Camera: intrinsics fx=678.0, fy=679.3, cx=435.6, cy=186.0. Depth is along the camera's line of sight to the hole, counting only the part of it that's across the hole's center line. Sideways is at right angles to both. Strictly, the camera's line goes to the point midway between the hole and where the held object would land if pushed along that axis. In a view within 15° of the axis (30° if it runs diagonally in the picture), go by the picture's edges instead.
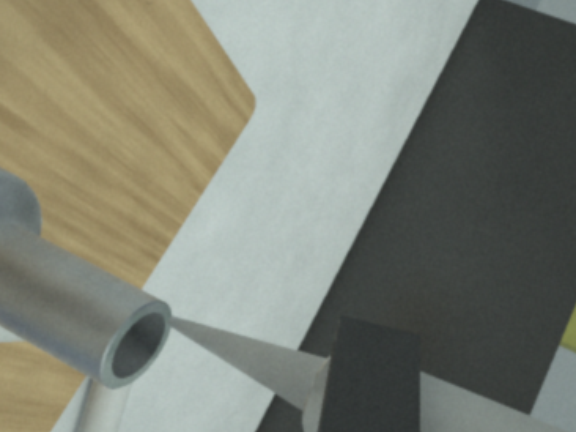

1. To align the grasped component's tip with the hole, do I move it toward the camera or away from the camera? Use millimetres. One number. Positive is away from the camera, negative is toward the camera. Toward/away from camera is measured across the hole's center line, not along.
-2.3
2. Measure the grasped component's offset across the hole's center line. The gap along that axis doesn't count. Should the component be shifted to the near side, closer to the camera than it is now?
Yes
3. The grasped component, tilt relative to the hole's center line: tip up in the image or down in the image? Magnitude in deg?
2.9° down
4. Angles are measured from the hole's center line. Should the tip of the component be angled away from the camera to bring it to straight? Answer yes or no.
no
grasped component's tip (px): [171, 321]
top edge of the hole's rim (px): [160, 313]
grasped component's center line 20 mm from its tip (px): [244, 353]
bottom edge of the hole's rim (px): [118, 377]
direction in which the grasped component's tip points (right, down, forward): [-0.89, -0.26, 0.37]
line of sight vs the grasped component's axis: 52.3°
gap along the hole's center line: 2.0 mm
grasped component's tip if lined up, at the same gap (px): [147, 349]
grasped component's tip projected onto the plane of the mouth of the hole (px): [164, 317]
